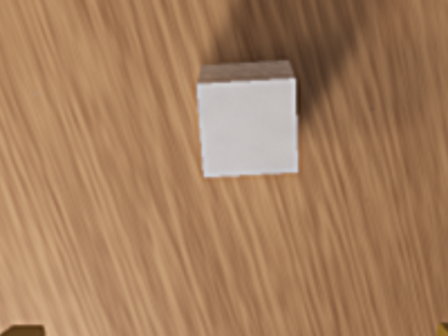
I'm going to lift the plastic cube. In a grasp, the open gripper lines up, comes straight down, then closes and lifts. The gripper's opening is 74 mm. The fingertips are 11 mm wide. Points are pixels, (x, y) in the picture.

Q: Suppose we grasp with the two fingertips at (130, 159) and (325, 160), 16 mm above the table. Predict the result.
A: It's held firmly, and lifts cleanly.
